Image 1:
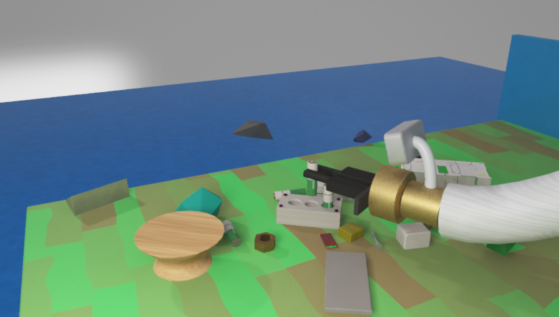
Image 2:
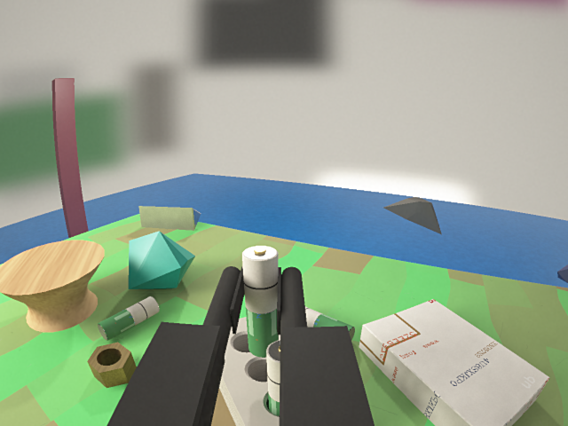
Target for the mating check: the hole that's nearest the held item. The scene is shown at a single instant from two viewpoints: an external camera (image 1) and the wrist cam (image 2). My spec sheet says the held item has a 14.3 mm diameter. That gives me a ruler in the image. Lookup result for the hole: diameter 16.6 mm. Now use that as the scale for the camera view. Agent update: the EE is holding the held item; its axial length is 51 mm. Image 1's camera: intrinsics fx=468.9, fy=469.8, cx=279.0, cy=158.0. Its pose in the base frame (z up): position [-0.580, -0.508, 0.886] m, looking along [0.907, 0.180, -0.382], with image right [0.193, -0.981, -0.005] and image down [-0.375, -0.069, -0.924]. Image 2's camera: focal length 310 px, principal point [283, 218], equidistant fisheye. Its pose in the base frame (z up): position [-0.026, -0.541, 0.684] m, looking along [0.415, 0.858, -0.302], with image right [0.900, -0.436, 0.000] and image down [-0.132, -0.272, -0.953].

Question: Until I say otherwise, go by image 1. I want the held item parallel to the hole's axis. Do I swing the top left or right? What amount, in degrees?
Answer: 0°
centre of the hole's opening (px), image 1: [311, 203]
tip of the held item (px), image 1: [312, 194]
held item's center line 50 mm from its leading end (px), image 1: [312, 161]
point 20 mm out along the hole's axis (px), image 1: [311, 191]
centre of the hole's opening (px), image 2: [263, 368]
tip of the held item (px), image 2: [263, 348]
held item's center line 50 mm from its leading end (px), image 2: [260, 252]
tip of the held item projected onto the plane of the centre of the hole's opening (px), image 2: [264, 369]
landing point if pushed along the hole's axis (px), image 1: [311, 203]
